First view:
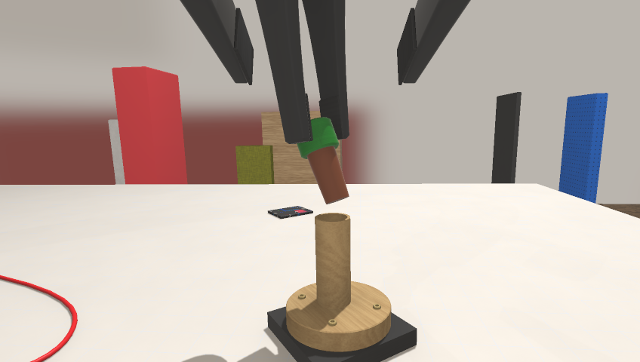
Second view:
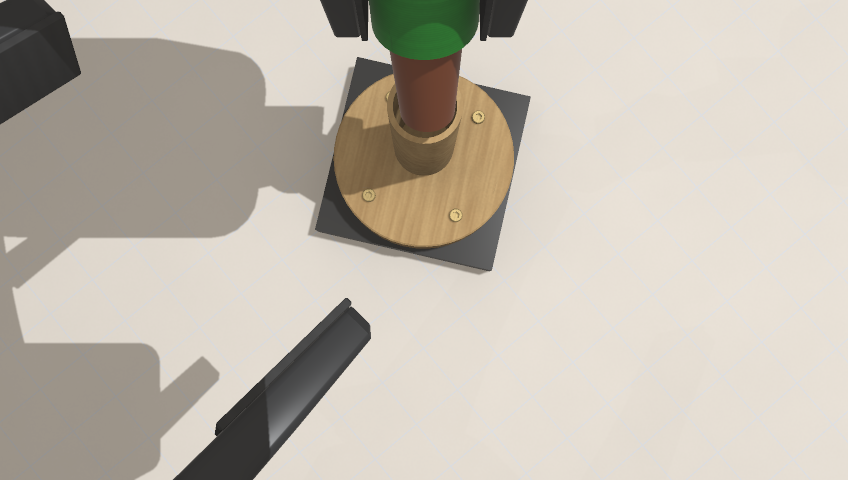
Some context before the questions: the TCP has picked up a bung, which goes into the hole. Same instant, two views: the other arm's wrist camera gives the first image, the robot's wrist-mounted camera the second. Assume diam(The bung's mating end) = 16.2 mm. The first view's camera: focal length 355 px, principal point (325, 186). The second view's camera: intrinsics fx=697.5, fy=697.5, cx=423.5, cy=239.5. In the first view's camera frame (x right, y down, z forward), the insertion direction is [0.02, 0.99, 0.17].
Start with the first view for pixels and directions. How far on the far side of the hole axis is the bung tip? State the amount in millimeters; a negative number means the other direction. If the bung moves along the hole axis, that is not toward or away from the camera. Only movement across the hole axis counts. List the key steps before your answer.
The first view: lower end at (337, 200), hole at (332, 217)
The second view: lower end at (427, 110), hole at (425, 106)
Let g be the gap along the axis, d the offset away from the first view's camera, and s the offset to the right in the first view
s ≈ 3.0 mm
In the first view it looks 9.1 mm out along the axis: 0.97 g + 0.26 d = 9.1
In the second view it looks 0.6 mm across the axis (right is positive): 0.7 d + 0.71 s = 0.6
Solving: g = 10.0 mm, d = -2.2 mm
Answer: -2.2
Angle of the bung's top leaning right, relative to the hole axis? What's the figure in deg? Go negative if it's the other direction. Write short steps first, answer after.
Lower end at (337, 200)
30 mm back along its center line: (320, 150)
If it were straight, that would be at (336, 145)
The difference has a component of 17.1 px left
At about 1.82 px/mm, that's 17.1 / 1.82 = 9.4 mm
Its top leans asin(9.4 / 30) = 18° that way, so its lower end points right
Answer: -18
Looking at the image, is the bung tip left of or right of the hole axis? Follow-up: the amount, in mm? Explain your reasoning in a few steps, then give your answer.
Lower end at (337, 200), hole at (332, 217)
Gap along the axis ≈ 10.0 mm
Pushed straight in, it lands at (337, 217)
Its miss has a component of 5.4 px right
Scale that way ≈ 1.78 px/mm
Offset = 5.4 / 1.78 = 3.0 mm
Answer: 3.0 mm right
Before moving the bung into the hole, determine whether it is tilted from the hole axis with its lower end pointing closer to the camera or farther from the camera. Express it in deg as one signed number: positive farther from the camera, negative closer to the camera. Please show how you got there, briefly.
If it were straight, the bung would be seen about 78° from end-on
It's seen about 94° from end-on
Its top leans 94 - 78 = 16° farther from the camera, so its lower end points closer to the camera
Answer: -16
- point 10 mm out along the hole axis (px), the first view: (332, 199)
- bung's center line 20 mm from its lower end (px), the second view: (425, 52)
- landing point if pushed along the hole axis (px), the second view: (427, 119)
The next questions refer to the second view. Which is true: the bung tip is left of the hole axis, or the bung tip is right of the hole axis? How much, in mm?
0.5 mm right
